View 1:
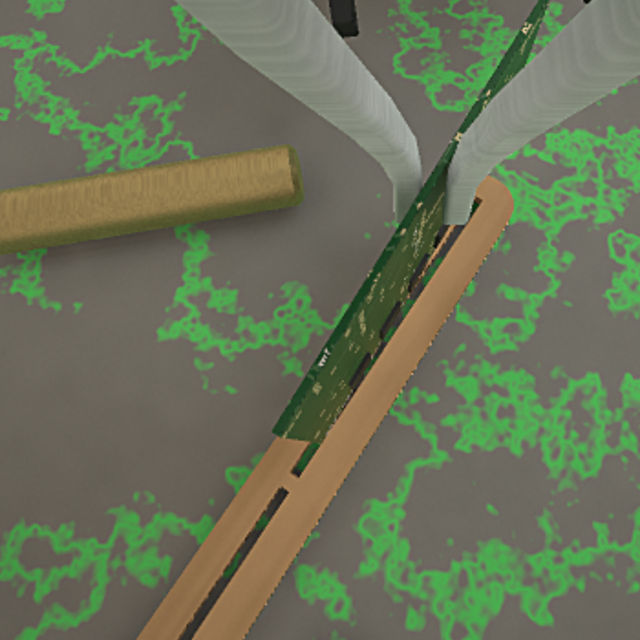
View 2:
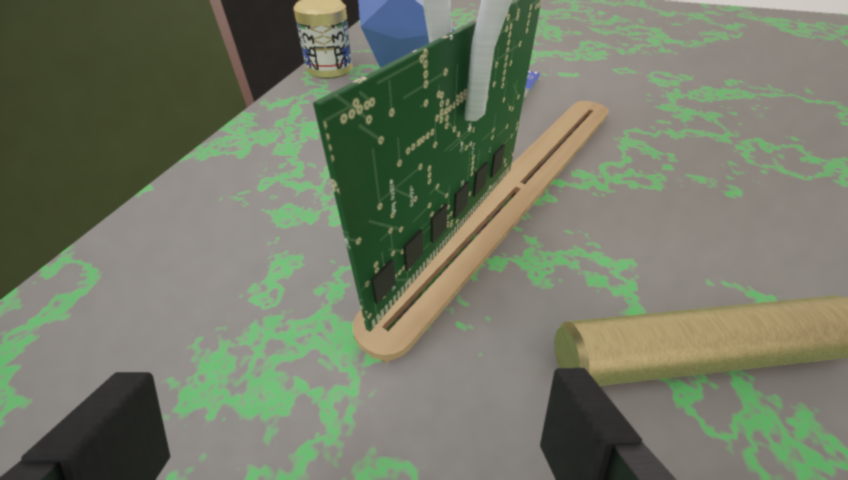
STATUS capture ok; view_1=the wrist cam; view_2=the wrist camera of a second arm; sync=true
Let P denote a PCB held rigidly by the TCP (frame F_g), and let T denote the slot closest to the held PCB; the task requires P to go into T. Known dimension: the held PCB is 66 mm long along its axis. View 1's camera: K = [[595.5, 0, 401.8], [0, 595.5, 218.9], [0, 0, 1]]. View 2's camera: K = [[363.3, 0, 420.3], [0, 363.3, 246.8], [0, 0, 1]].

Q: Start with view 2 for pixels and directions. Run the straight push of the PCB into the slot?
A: No. Twist the PCB 3.4° clockwise, as seen from its tail end. Shift the PCB 4.6 mm right and 9.2 mm away from the camera. Then push it straight in.
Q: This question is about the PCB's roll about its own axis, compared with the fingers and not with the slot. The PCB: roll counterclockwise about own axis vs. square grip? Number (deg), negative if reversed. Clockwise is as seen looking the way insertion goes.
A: -29.8
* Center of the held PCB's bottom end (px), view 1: x=413, y=280
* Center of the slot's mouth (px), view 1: x=394, y=324
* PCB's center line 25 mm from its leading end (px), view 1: x=419, y=252
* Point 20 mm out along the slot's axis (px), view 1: x=393, y=307
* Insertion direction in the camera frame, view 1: [0.00, 0.39, 0.92]
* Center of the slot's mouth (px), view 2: x=463, y=245
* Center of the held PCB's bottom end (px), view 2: x=453, y=233
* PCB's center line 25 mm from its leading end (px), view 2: x=456, y=175
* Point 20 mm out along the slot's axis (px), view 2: x=469, y=208
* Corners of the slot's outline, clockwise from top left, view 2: x=514, y=187, x=520, y=189, x=390, y=329, x=384, y=324
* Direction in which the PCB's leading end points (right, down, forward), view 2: [0.02, 0.70, 0.71]
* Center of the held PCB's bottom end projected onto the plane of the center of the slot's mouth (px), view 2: x=450, y=260
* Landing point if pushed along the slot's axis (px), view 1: x=413, y=295
